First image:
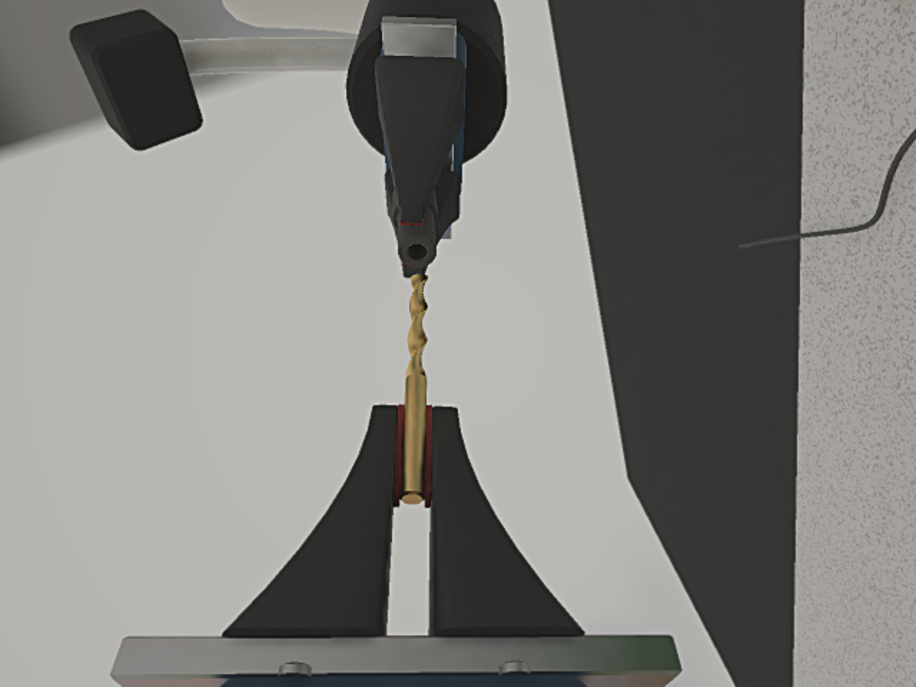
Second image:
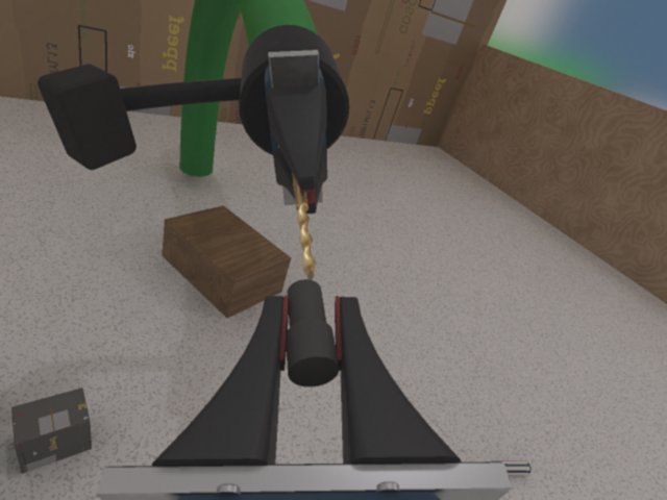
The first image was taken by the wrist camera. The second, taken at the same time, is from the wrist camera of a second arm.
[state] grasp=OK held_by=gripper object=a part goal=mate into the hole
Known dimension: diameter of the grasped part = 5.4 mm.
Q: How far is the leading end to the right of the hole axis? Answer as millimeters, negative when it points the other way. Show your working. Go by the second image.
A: Leading end at [310, 275], hole at [304, 290]
Gap along the axis ≈ 8.1 mm
Pushed straight in, it lands at [312, 291]
Its miss has a component of 8.5 px to the right
Scale that way ≈ 2.85 px/mm
Offset = 8.5 / 2.85 = 3.0 mm
Final answer: +3.0
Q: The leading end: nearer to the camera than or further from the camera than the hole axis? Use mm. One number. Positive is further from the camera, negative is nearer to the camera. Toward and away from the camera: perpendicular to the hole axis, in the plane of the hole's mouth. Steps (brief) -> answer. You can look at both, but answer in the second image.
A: The second image: leading end at [310, 275], hole at [304, 290]
The first image: leading end at [419, 277], hole at [417, 253]
Let g be the gap along the axis, d the offset away from the second image's camera, and s the offset to the right in the second image
s ≈ 3.0 mm
In the second image it looks 5.4 mm out along the axis: 0.71 g - 0.7 d + 0.01 s = 5.4
In the first image it looks 0.3 mm across the axis (right is positive): 0.99 d - 0.1 s = 0.3
Solving: g = 8.2 mm, d = 0.6 mm
Final answer: +0.6
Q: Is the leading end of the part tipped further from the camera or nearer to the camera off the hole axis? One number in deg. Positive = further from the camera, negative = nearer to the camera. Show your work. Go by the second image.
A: Leading end at [310, 275]
50 mm back along its center line: [300, 196]
If it were straight, that would be at [300, 201]
The difference has a component of 5.1 px nearer to the camera
At about 1.86 px/mm, that's 5.1 / 1.86 = 2.7 mm
Its tail end leans asin(2.7 / 50) = 3° that way, so its leading end points further from the camera
Final answer: +3
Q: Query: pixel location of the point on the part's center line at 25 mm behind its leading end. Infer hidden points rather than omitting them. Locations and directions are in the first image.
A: [417, 335]
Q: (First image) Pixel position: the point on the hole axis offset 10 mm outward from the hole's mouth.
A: [418, 273]
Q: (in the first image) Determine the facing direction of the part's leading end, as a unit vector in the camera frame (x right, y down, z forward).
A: [-0.03, -0.71, 0.70]
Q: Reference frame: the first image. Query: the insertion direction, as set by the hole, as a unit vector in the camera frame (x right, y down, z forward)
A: [-0.08, -0.71, 0.70]
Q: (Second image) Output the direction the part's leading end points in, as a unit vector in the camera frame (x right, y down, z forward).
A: [0.13, 0.68, -0.73]
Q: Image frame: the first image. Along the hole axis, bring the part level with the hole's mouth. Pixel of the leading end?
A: [418, 260]
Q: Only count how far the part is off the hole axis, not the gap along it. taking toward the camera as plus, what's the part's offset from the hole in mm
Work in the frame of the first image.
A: -3.0 mm
